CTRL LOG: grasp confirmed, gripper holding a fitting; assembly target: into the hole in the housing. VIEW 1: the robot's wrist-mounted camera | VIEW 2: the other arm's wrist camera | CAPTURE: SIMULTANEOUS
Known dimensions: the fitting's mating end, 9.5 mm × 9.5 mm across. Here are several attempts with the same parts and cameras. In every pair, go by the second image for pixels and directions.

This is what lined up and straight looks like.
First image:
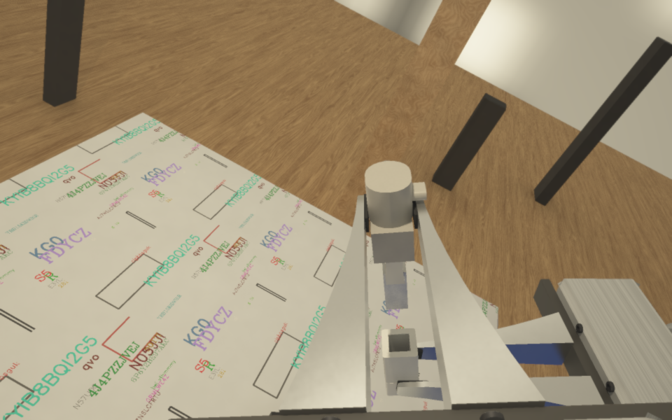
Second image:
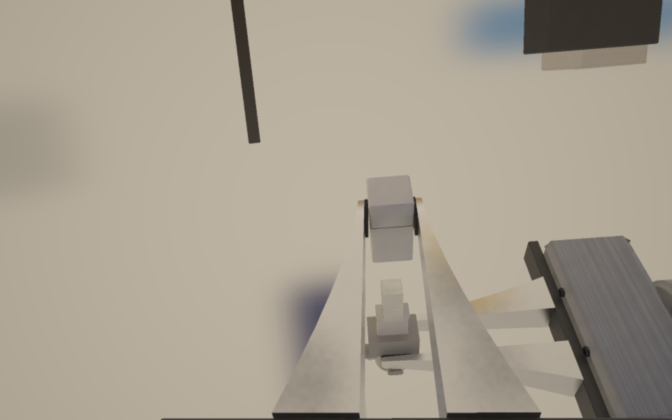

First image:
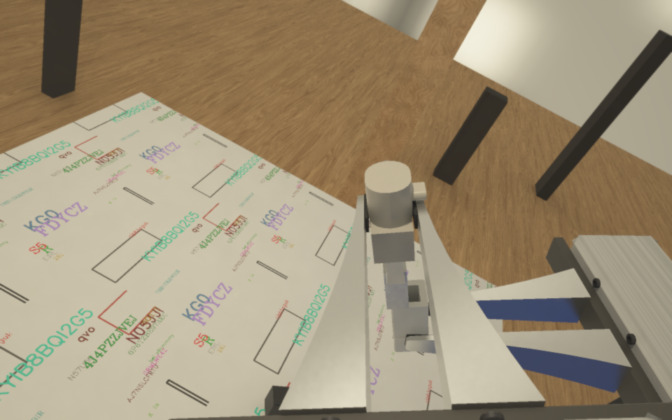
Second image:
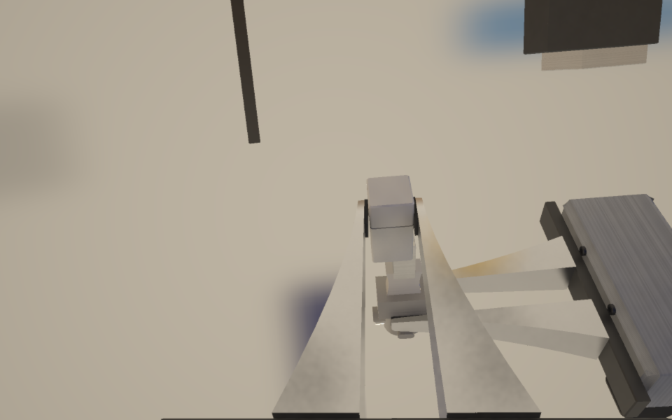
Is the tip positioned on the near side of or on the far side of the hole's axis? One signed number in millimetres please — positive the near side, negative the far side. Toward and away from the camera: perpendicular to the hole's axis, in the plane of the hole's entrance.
-6
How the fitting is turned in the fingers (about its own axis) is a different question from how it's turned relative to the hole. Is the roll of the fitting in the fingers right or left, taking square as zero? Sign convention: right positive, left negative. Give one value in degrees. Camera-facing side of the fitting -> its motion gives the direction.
0
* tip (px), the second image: (403,238)
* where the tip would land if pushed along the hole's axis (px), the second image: (403,235)
